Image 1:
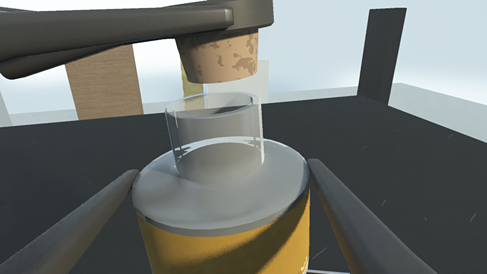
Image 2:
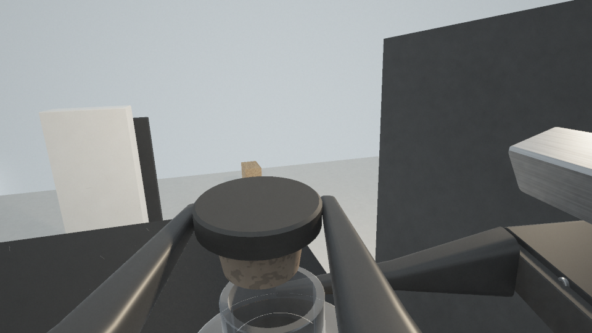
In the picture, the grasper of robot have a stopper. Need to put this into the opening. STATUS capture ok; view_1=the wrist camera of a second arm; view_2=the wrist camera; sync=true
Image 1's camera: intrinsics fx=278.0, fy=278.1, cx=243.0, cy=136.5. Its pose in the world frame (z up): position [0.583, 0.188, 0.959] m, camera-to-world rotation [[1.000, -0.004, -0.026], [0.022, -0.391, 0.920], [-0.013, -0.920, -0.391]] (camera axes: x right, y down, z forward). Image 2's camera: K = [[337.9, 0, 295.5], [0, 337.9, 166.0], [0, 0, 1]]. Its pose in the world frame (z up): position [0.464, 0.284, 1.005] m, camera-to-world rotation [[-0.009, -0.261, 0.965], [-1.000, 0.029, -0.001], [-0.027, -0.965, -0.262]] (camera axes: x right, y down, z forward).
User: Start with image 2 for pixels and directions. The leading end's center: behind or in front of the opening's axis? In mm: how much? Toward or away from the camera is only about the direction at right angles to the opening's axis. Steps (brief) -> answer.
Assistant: Image 2: leading end at [261, 263], opening at [272, 293]
Image 1: leading end at [222, 74], opening at [213, 102]
Let g be the gap along the axis, d the offset away from image 2's camera, and s the offset to the right in image 2
s ≈ -3.1 mm
In image 2 it looks 10.6 mm out along the axis: 0.77 g + 0.63 d + 0.01 s = 10.6
In image 1 it looks 4.9 mm across the axis (right is positive): 1.0 d - 0.04 s = 4.9
Solving: g = 9.9 mm, d = 4.8 mm
=> behind, 4.8 mm

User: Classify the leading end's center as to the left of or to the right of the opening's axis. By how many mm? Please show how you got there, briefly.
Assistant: Leading end at [261, 263], opening at [272, 293]
Gap along the axis ≈ 9.8 mm
Pushed straight in, it lands at [263, 286]
Its miss has a component of 8.5 px to the left
Scale that way ≈ 2.77 px/mm
Offset = 8.5 / 2.77 = 3.1 mm
=> left, 3.1 mm

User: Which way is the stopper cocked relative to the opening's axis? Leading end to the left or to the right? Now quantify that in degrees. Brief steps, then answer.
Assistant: Leading end at [261, 263]
20 mm back along its center line: [259, 214]
If it were straight, that would be at [257, 213]
The difference has a component of 1.4 px to the right
At about 2.96 px/mm, that's 1.4 / 2.96 = 0.5 mm
Its back end leans asin(0.5 / 20) = 1° that way, so its leading end points to the left
=> left, 1 deg

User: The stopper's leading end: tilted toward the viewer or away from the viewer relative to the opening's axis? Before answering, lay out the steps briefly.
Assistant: If it were straight, the stopper would be seen about 55° from end-on
It's seen about 54° from end-on
Its back end leans 55 - 54 = 1° toward the viewer, so its leading end points away from the viewer
=> away
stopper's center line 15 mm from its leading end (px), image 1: [216, 34]
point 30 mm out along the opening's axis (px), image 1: [202, 19]
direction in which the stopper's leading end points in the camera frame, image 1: [0.11, 0.91, 0.41]
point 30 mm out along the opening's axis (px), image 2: [267, 218]
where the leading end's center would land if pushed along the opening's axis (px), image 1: [225, 99]
